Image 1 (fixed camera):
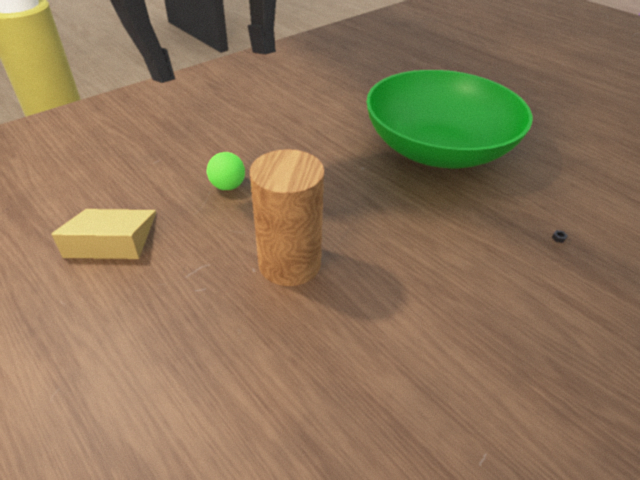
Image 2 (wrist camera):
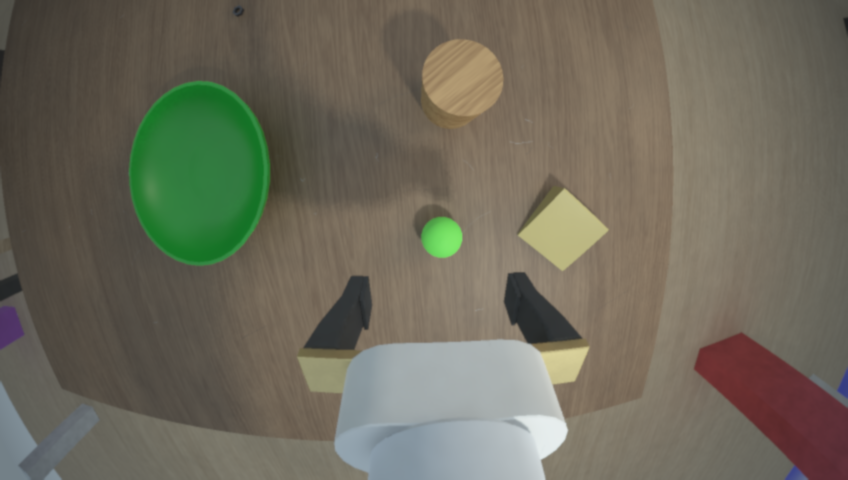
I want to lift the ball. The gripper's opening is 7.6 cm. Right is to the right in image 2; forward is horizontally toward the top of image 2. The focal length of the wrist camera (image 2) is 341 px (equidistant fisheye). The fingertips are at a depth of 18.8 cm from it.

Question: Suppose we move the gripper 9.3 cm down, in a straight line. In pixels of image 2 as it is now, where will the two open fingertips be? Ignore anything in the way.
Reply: (385, 248) and (478, 246)

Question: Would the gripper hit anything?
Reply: No.

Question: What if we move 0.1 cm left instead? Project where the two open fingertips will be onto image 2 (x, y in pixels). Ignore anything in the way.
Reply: (368, 290) and (503, 287)

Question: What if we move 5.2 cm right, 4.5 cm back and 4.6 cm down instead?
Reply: (453, 324) and (551, 318)
